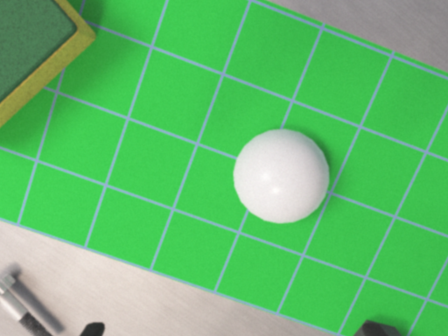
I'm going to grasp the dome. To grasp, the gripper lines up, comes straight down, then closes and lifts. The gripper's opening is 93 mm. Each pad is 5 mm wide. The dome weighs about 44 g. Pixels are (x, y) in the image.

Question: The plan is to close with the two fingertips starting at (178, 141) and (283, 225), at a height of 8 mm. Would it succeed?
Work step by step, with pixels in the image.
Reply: Way in: clear.
The fingers overlap it by 16 mm from their tips.
They only catch its edge, so the first finger pushes it aside.
Answer: No
